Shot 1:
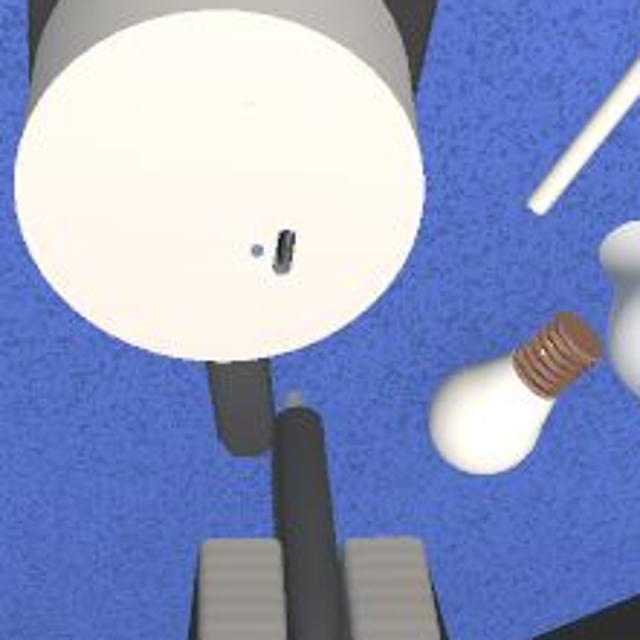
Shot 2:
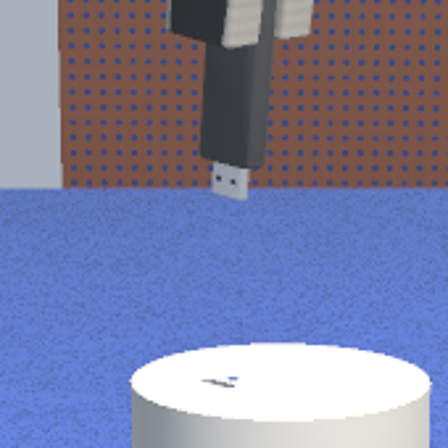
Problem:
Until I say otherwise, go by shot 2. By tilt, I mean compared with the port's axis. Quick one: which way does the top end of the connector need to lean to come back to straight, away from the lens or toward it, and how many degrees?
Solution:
Away from the lens, 5°
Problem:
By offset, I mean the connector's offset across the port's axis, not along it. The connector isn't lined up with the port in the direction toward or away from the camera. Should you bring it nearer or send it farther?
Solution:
Farther
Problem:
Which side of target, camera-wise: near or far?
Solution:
Near.
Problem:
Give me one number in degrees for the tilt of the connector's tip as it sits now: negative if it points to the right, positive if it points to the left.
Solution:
+4°
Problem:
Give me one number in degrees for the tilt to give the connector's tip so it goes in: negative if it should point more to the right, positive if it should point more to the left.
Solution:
-4°
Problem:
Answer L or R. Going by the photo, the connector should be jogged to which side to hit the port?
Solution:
L
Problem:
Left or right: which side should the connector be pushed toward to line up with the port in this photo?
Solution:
left
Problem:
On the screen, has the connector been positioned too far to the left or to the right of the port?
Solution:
It has been positioned too far to the right.
